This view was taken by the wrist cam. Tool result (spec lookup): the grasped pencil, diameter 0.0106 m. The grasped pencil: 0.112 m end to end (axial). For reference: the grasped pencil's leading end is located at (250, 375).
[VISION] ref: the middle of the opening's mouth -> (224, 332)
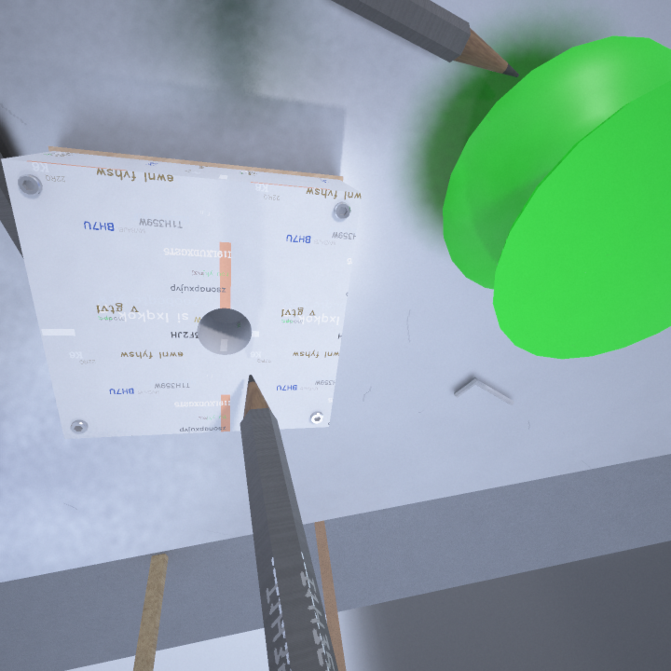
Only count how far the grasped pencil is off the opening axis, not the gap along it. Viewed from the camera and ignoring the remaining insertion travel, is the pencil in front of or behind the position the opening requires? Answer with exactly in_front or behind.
behind
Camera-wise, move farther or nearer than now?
Nearer
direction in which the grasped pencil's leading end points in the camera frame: [-0.28, -0.44, 0.85]
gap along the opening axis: 5.2 mm
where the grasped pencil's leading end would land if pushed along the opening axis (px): (250, 367)
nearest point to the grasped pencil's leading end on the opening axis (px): (224, 339)
